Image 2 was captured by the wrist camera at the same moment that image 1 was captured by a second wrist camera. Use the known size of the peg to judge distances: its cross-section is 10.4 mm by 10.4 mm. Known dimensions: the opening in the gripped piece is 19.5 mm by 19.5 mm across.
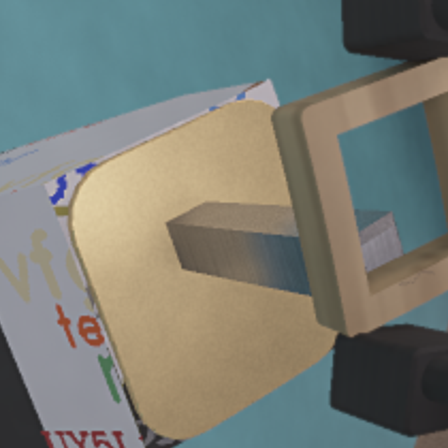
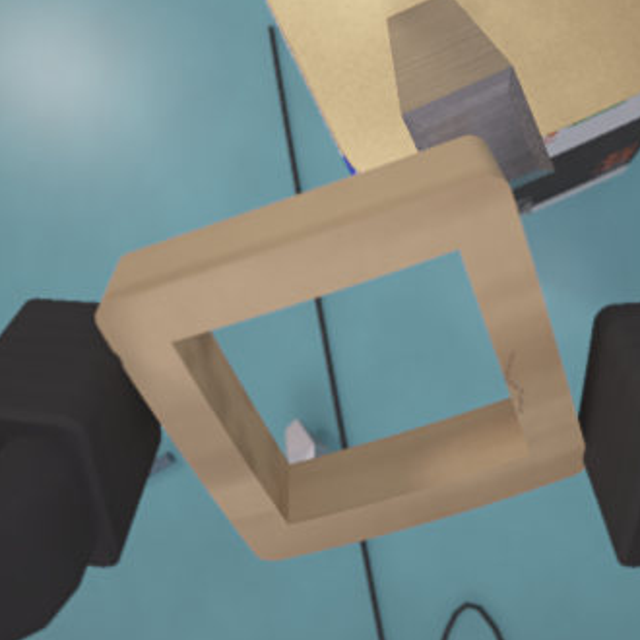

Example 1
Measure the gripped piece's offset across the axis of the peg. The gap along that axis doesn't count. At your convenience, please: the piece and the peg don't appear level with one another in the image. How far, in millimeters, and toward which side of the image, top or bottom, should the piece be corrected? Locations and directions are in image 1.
Toward the bottom, 9.8 mm
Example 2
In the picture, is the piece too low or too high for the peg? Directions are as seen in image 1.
It's too high in the picture.
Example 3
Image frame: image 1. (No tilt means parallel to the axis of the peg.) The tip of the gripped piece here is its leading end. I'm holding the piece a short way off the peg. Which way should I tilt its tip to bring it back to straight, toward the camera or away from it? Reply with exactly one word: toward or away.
toward
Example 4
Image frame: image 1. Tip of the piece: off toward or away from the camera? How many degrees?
Away, 4°
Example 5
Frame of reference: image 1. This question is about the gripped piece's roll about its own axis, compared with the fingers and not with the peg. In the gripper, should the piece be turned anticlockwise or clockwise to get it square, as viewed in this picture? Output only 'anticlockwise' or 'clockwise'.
clockwise
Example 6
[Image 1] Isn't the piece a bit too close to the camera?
Yes
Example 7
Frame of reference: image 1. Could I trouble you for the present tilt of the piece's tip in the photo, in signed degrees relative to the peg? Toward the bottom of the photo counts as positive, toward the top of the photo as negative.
-4°
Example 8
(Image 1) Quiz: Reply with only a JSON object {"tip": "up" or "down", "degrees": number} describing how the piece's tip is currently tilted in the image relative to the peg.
{"tip": "up", "degrees": 4}
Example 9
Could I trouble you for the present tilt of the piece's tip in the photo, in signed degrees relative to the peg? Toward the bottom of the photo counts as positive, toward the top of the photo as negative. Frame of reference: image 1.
-4°
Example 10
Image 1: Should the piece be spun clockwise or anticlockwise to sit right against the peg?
anticlockwise
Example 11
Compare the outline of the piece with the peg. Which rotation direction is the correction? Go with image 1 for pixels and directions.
Counterclockwise
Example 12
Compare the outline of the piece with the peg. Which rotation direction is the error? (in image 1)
Clockwise
